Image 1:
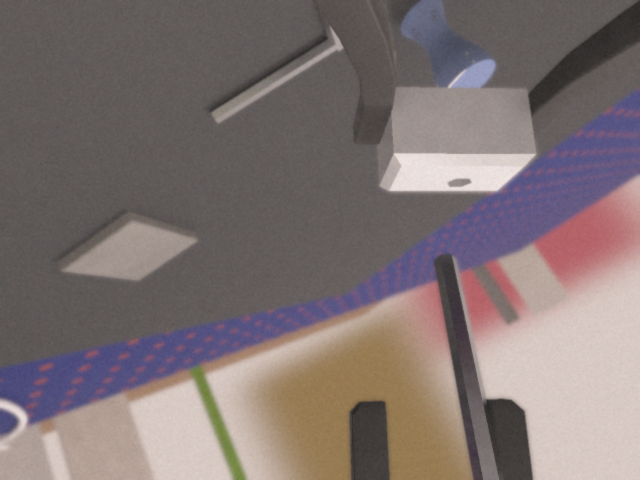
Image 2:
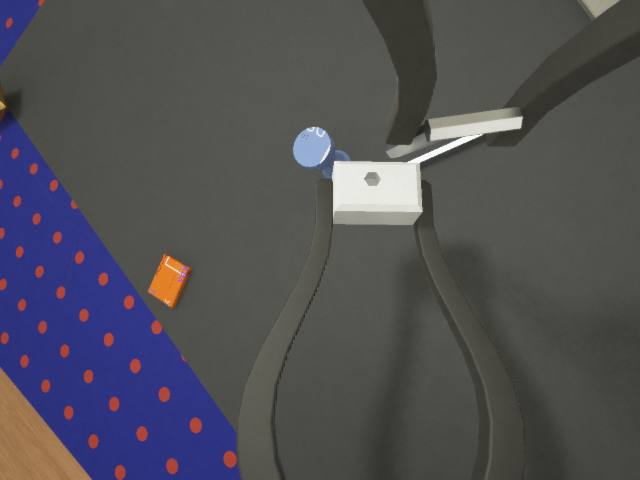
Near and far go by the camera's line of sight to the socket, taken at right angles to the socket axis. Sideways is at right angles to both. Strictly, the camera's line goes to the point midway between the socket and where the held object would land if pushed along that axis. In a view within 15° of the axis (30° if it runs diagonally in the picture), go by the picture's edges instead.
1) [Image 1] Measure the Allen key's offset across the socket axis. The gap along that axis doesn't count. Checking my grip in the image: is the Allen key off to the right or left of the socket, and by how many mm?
Left, 5 mm

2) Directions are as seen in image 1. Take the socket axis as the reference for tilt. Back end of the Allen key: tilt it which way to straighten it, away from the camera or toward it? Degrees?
Away from the camera, 20°

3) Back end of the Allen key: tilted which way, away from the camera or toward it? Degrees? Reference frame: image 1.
Toward the camera, 20°

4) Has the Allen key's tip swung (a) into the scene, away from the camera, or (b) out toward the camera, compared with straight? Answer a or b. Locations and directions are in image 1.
a

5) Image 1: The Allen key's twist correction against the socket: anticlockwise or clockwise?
The twist correction is clockwise.

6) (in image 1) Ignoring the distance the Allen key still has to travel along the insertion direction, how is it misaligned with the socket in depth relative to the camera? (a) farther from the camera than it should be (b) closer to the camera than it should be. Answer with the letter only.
a

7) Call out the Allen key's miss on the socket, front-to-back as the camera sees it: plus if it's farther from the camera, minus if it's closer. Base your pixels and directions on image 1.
+1 mm

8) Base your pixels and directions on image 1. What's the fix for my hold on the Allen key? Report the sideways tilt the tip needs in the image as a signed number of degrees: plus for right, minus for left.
6°

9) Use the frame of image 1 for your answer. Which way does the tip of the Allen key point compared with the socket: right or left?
Left

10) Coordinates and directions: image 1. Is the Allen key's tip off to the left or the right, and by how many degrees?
The left, 6°
